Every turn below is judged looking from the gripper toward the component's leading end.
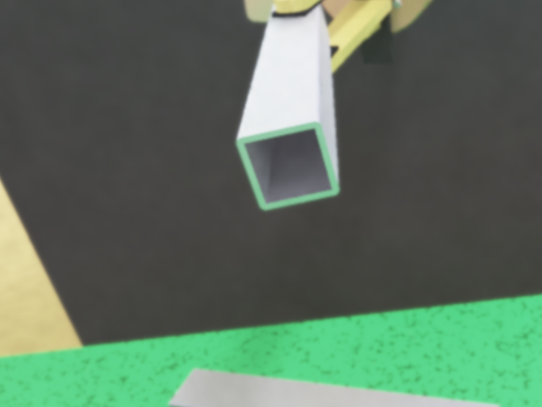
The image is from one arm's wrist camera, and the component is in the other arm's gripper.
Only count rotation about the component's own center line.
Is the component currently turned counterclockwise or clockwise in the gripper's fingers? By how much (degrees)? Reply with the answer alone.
clockwise, 5 degrees
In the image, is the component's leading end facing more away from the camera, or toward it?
toward
